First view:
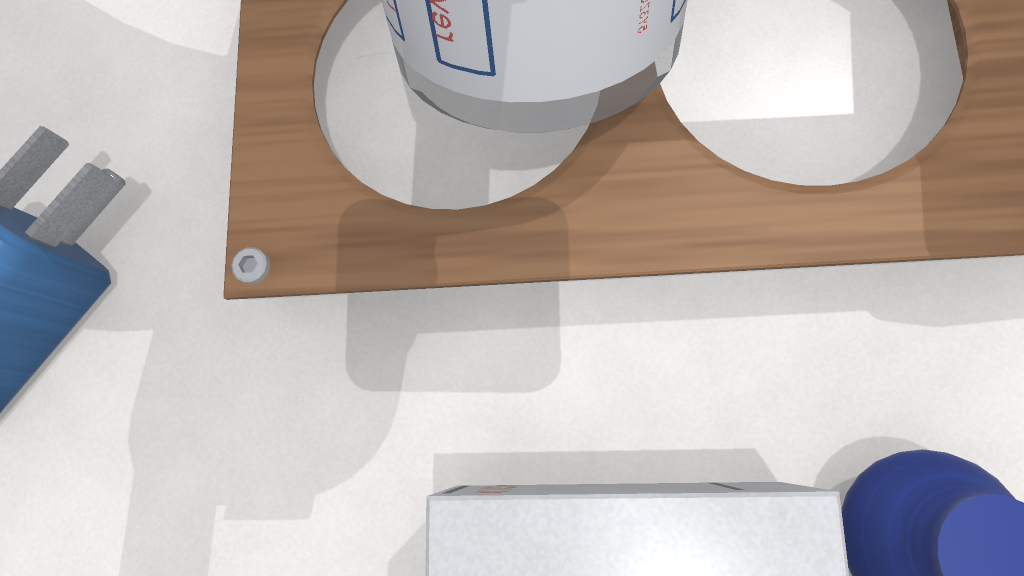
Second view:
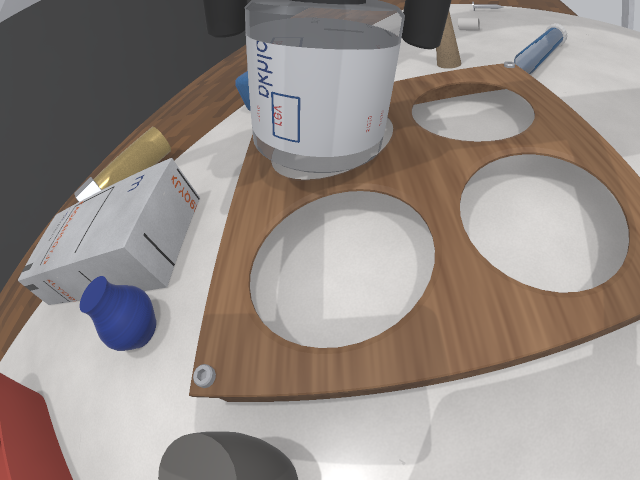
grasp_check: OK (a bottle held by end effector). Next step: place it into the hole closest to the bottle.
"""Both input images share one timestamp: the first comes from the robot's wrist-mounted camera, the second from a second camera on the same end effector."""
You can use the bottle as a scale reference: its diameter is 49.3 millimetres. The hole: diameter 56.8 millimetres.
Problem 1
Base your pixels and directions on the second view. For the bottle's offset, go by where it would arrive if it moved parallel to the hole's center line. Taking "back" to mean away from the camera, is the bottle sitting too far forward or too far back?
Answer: too far forward

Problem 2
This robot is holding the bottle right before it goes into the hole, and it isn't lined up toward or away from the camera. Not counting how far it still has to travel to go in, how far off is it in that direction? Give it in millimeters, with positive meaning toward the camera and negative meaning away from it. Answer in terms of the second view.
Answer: +16 mm

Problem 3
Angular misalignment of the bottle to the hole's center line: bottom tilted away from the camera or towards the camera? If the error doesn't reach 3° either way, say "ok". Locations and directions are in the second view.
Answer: Away

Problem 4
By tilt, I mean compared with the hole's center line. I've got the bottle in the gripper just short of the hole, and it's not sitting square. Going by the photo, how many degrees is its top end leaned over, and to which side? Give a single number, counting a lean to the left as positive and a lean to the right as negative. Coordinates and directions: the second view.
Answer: -20°

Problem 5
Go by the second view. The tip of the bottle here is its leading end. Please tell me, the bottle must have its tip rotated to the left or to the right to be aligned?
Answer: To the right.
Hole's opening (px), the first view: (454, 67)
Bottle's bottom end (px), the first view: (537, 41)
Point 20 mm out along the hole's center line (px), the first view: (434, 2)
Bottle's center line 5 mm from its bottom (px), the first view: (535, 16)
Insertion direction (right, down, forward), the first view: [0.08, 0.22, 0.97]
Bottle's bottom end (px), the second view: (317, 137)
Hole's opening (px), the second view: (329, 136)
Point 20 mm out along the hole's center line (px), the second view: (314, 97)
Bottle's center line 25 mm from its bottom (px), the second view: (321, 77)
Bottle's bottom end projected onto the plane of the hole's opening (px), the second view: (325, 157)
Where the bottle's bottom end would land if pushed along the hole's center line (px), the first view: (539, 71)

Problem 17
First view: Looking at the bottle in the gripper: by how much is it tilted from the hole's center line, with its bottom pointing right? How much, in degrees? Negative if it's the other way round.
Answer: -4

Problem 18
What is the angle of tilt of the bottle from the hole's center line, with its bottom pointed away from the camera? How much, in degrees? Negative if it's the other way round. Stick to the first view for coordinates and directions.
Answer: -20

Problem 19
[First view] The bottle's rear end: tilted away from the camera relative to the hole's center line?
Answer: Yes
